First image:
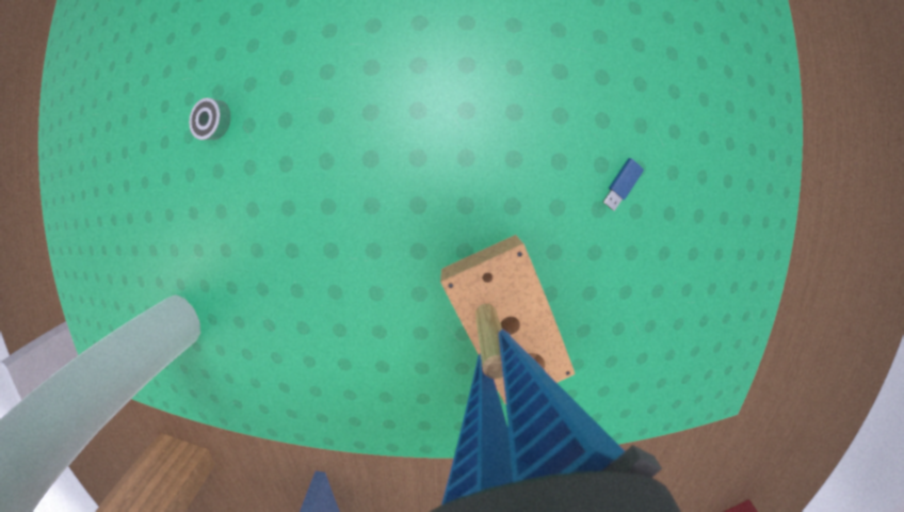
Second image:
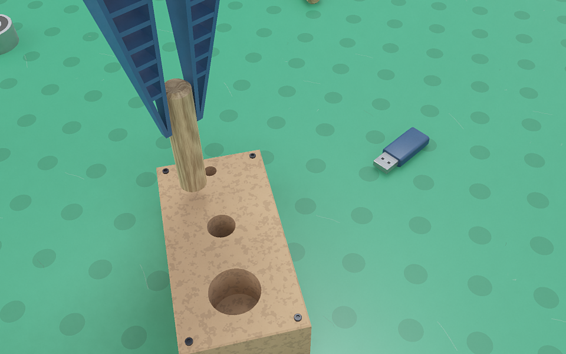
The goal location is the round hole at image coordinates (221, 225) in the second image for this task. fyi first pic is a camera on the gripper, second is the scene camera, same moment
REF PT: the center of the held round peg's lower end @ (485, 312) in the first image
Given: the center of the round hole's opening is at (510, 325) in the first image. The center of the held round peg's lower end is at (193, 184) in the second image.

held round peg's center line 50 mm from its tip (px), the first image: (493, 348)
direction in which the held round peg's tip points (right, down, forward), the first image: [0.00, -0.27, 0.96]
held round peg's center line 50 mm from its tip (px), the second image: (181, 118)
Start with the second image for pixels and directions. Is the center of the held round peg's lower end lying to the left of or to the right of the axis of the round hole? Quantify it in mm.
left, 11 mm
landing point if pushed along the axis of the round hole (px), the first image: (484, 305)
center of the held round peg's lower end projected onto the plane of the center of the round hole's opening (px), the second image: (196, 197)
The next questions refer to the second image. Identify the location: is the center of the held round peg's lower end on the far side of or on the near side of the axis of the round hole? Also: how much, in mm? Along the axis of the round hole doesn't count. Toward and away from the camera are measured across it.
far side, 24 mm
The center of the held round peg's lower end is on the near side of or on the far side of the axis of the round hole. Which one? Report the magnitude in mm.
far side, 24 mm
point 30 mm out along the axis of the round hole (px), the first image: (516, 345)
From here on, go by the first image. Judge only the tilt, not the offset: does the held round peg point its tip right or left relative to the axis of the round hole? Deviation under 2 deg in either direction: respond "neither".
neither
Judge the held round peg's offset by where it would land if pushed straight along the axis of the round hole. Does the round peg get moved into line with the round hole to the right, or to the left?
right
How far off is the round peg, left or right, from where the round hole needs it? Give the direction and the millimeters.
14 mm left
